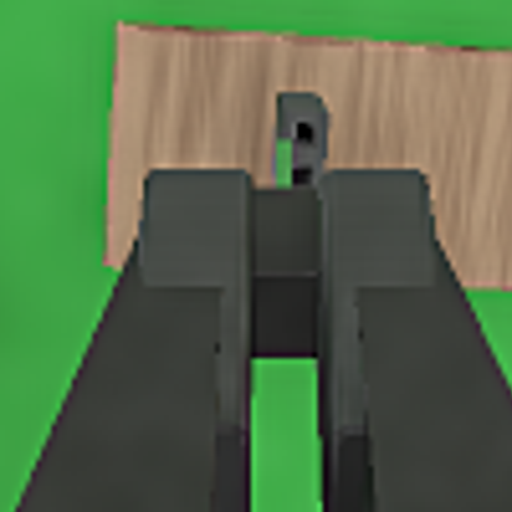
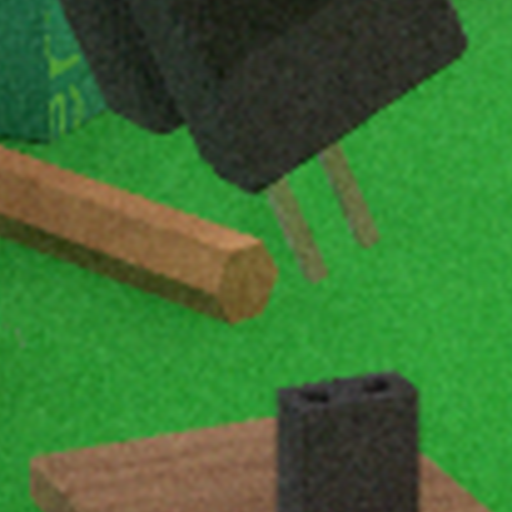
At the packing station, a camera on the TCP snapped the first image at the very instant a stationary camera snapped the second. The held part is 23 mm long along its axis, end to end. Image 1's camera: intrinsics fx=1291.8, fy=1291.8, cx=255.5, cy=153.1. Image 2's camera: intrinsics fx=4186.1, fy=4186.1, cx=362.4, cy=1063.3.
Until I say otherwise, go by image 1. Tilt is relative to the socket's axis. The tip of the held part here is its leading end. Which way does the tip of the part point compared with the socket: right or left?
Right

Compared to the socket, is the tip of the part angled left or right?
Right.

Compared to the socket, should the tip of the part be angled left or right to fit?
Left.

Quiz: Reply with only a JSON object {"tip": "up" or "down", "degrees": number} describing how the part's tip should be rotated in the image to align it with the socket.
{"tip": "down", "degrees": 23}

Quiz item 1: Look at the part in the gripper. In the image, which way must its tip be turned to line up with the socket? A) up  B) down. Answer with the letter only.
B

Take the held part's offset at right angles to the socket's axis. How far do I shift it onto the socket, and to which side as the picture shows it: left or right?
3.0 mm to the right

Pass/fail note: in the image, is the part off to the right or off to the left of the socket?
Off to the left

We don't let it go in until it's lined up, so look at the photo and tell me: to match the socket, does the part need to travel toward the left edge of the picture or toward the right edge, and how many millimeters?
Toward the right edge, 3.0 mm

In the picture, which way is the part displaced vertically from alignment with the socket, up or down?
Up

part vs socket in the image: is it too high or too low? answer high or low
high

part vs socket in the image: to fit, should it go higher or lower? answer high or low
low
